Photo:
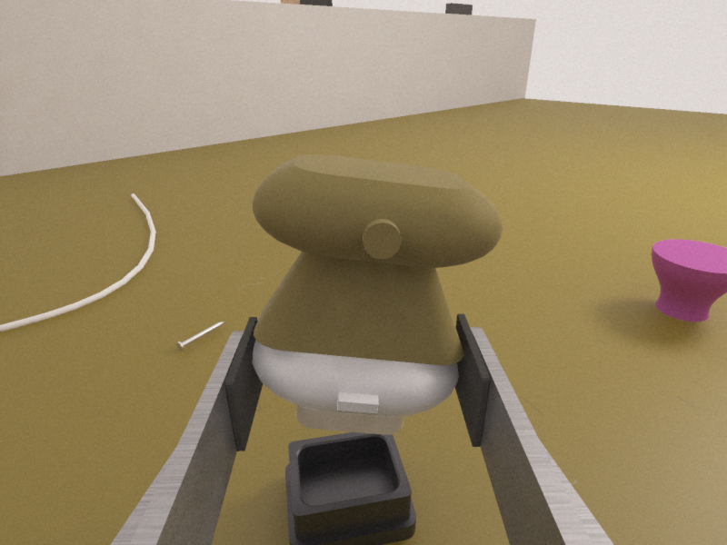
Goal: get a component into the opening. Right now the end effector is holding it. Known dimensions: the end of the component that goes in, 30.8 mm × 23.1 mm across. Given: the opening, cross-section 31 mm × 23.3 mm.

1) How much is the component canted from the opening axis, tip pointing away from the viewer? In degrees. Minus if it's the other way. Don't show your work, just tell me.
-5
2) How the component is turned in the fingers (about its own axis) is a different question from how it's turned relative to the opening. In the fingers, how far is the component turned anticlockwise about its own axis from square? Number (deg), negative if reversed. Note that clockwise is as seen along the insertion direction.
0
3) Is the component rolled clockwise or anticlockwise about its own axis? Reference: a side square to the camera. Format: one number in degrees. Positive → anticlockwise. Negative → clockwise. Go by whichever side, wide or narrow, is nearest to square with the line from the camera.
5
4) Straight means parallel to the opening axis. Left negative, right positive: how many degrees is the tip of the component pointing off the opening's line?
-8°
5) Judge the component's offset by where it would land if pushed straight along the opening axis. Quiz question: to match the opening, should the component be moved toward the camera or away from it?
Away from it
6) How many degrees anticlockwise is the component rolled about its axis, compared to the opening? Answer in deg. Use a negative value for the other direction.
-10
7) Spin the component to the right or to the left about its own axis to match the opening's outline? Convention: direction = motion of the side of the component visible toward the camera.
Right
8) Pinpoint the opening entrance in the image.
(346, 466)
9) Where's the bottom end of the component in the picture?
(349, 406)
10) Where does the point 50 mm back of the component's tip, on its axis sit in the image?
(370, 250)
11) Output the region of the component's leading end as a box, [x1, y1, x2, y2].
[296, 381, 400, 436]
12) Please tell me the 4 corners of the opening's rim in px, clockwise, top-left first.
(296, 447), (384, 433), (401, 488), (301, 506)
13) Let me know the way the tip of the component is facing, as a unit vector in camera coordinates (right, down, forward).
[-0.12, 0.93, 0.35]
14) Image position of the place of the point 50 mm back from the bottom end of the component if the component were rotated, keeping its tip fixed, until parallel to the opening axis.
(345, 255)
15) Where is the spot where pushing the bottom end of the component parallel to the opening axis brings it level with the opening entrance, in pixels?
(350, 468)
